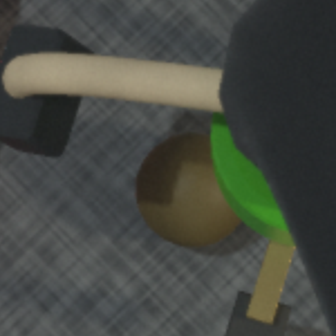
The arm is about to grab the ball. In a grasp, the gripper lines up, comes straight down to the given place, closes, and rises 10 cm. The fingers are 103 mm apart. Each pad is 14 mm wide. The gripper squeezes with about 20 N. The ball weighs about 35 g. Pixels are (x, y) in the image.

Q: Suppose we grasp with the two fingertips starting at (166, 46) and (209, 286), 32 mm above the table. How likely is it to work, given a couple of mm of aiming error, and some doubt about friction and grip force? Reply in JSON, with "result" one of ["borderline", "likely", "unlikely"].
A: {"result": "borderline"}
